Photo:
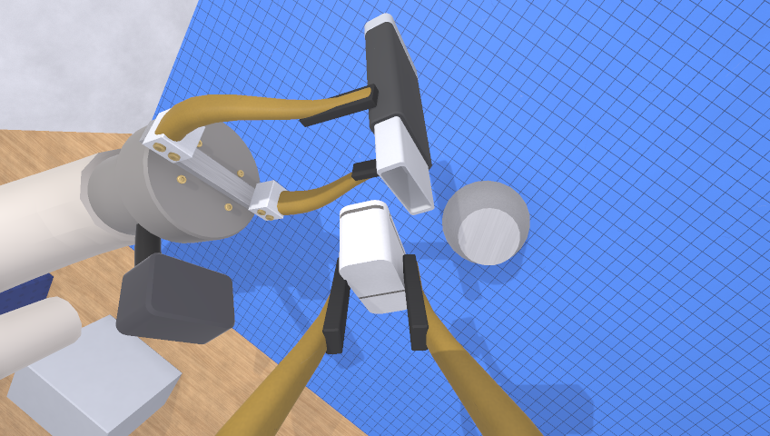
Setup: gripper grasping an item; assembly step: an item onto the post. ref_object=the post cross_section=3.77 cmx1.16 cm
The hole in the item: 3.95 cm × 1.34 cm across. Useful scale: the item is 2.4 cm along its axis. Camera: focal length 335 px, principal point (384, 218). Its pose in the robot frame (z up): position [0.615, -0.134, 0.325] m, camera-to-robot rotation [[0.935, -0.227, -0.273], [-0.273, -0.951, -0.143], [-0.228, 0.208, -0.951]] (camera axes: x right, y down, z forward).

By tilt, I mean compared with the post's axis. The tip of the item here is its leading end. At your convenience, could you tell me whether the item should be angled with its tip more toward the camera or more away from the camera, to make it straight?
Toward

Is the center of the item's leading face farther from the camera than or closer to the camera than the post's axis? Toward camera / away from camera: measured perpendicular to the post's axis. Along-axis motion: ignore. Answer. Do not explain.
farther

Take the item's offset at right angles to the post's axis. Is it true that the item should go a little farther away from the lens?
No

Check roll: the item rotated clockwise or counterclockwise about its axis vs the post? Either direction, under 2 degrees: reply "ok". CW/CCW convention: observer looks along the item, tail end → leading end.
clockwise

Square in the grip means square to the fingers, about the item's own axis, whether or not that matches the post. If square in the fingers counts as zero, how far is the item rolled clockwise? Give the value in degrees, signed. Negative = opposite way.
-12.3

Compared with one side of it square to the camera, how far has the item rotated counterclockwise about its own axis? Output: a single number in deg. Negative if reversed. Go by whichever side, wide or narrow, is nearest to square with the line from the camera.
12.8

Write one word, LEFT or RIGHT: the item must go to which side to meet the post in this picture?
RIGHT

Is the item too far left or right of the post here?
left

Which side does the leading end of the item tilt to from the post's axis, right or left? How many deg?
left, 1.3 degrees

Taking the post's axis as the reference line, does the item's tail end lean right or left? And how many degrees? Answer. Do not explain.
right, 1.3 degrees

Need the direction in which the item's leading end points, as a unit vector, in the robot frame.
[-0.05, 0.69, -0.72]

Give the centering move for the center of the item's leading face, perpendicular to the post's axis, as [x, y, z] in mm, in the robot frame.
[15.7, 0.8, 1.0]
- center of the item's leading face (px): (375, 235)
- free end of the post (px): (408, 191)
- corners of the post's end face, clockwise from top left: (375, 170), (403, 160), (435, 209), (411, 215)
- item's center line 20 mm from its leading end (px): (378, 279)
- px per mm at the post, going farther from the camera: 1.4
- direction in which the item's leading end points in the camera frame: [-0.07, -0.80, 0.60]
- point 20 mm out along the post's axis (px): (412, 234)
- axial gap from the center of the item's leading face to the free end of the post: 16 mm
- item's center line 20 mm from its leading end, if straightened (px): (378, 281)
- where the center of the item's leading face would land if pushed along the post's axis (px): (374, 202)
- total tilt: 5.9 degrees
